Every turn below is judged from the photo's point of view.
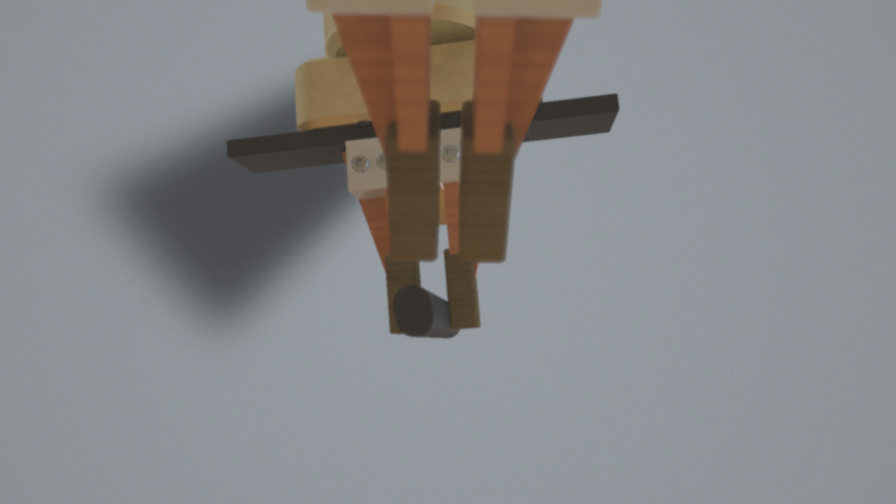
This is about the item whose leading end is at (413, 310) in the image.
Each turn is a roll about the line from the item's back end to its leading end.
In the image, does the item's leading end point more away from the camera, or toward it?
toward
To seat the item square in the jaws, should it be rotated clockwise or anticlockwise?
clockwise
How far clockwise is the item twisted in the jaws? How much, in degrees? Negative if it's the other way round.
-6
